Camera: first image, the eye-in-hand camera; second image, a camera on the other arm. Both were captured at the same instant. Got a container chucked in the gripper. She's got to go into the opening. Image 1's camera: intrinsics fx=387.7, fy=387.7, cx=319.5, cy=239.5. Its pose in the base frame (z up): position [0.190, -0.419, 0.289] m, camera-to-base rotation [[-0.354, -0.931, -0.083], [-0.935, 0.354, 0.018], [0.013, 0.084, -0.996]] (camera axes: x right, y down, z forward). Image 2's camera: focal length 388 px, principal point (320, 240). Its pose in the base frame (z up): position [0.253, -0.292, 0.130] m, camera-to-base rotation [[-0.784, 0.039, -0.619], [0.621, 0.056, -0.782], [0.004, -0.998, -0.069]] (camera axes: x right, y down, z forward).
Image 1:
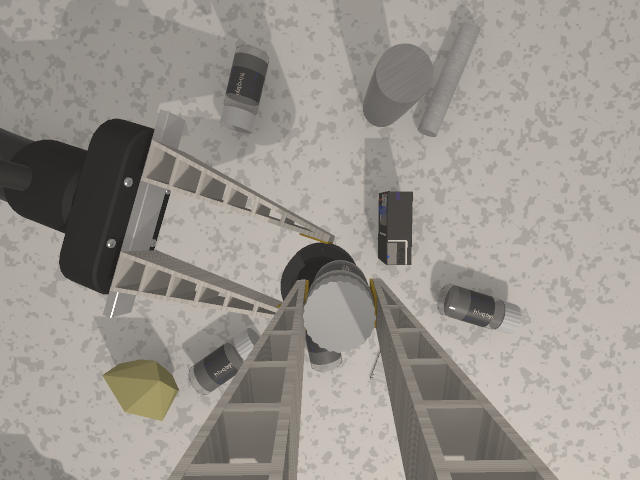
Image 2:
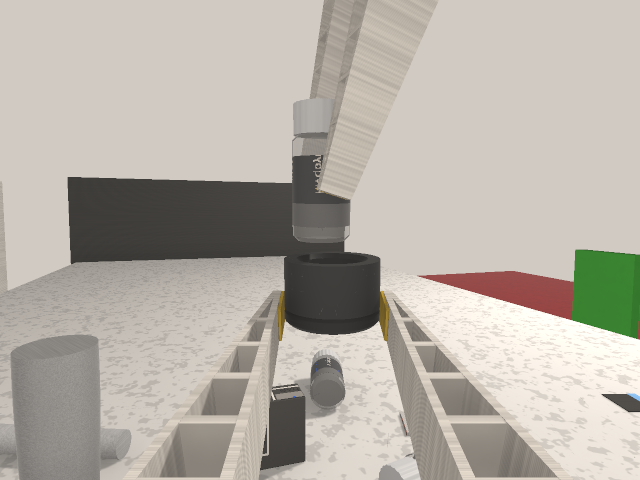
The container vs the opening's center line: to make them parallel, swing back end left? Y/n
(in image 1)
No
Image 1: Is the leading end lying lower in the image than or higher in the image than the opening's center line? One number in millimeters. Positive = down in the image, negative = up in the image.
-1.7
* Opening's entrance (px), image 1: (321, 286)
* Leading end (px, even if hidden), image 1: (340, 286)
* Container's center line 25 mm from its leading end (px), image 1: (339, 297)
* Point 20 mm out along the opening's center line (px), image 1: (320, 296)
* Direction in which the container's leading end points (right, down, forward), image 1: [0.06, -0.06, 1.00]
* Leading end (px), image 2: (321, 239)
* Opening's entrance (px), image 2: (332, 258)
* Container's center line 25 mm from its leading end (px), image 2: (321, 178)
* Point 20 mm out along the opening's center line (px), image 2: (332, 207)
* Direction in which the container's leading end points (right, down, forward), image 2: [0.00, 0.99, 0.14]
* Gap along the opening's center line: 6.6 mm
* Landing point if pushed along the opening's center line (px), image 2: (321, 255)
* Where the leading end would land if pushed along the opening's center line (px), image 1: (339, 283)
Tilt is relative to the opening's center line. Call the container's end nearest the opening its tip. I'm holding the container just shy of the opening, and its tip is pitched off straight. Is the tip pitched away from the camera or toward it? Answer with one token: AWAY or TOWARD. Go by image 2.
AWAY
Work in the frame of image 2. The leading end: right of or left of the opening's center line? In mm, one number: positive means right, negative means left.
-4.4
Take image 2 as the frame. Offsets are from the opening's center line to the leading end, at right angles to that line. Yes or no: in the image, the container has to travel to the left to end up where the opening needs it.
No
